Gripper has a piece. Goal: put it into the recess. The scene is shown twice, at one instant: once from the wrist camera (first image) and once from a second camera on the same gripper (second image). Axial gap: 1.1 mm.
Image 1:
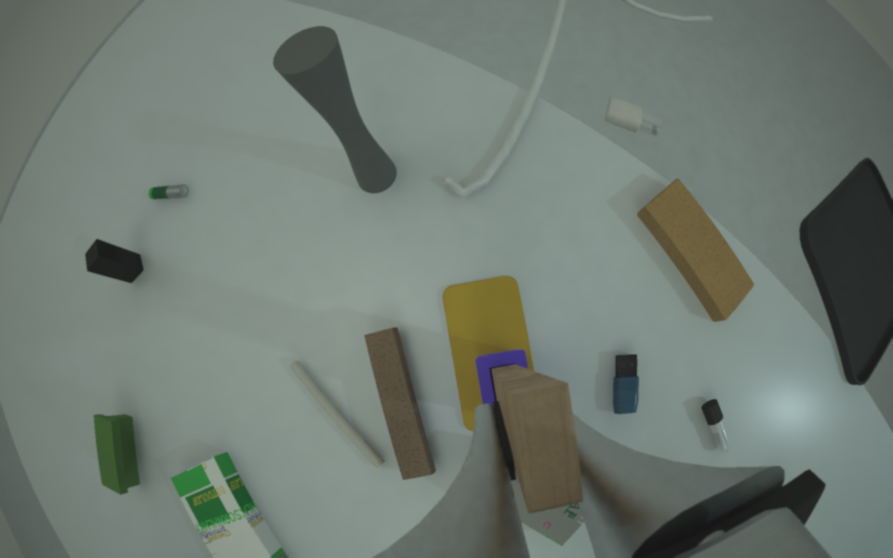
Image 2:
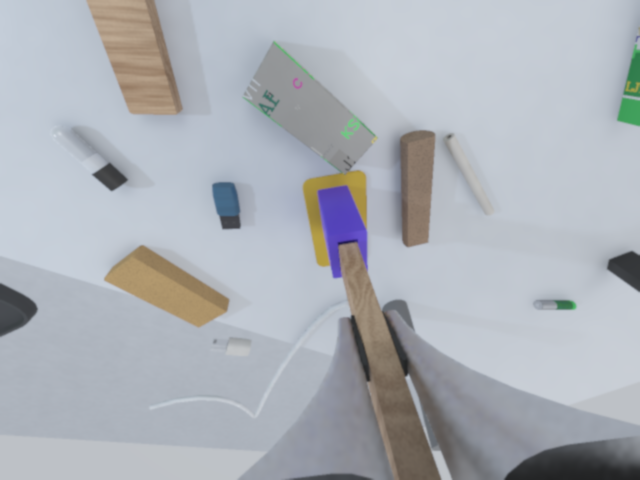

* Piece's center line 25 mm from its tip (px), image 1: (513, 401)
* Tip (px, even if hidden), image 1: (507, 392)
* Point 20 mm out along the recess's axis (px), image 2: (357, 285)
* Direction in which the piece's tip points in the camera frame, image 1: [0.10, 0.18, 0.98]
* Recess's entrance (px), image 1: (506, 392)
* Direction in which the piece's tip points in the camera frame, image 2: [-0.10, -0.61, 0.79]
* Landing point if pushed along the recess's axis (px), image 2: (348, 256)
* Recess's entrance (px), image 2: (348, 256)
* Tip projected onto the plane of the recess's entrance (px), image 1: (507, 392)
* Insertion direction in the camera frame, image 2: [-0.10, -0.61, 0.79]
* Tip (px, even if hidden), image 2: (348, 257)
